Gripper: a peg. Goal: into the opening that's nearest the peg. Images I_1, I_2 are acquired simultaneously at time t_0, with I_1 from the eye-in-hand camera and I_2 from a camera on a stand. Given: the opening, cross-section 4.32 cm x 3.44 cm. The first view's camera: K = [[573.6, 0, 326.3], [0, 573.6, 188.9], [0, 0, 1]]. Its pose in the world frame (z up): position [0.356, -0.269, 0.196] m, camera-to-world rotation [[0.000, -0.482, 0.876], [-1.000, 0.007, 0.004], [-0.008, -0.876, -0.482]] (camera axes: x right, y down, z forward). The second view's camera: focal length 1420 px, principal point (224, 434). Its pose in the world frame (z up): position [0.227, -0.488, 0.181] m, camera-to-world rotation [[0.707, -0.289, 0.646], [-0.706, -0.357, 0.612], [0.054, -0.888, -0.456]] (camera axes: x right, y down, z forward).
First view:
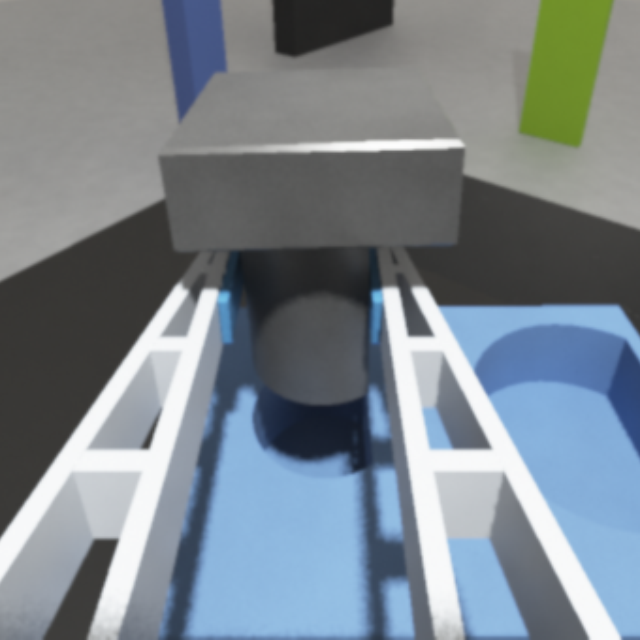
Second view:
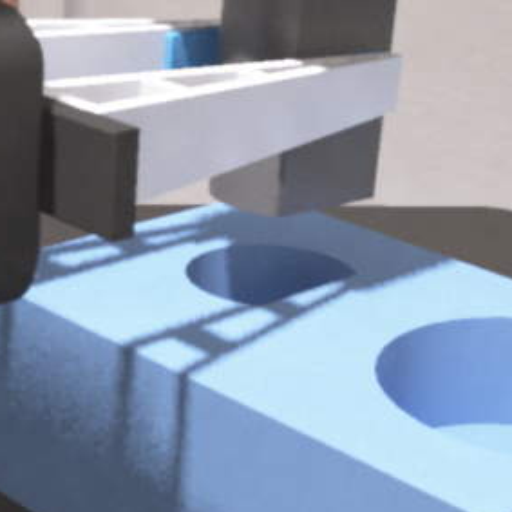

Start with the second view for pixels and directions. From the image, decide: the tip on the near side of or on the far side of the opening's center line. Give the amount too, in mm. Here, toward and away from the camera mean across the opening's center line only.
4.5 mm to the far side
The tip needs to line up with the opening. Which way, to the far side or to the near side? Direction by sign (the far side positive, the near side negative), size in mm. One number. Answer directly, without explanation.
-4.5
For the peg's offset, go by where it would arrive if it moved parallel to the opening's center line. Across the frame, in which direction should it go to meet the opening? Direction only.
left
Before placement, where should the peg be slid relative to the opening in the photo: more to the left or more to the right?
It should be slid more to the left.
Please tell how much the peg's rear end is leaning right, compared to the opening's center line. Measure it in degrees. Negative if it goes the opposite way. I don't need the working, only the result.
1
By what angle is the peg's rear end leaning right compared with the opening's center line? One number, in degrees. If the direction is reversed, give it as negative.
1
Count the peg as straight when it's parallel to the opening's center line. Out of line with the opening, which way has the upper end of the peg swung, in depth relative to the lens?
Away from the lens
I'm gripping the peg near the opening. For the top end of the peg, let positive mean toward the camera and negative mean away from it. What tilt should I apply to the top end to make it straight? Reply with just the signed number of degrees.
3
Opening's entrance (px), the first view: (325, 411)
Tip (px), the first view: (324, 349)
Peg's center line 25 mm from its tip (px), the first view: (321, 277)
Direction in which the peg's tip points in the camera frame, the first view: [0.03, 0.90, 0.44]
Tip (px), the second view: (292, 195)
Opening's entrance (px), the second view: (272, 274)
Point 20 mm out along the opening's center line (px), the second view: (278, 196)
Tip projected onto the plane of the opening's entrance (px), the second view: (287, 269)
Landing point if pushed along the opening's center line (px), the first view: (324, 395)
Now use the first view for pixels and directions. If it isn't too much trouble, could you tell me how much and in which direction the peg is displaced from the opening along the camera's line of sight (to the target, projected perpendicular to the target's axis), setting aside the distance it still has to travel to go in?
5.7 mm away from the camera
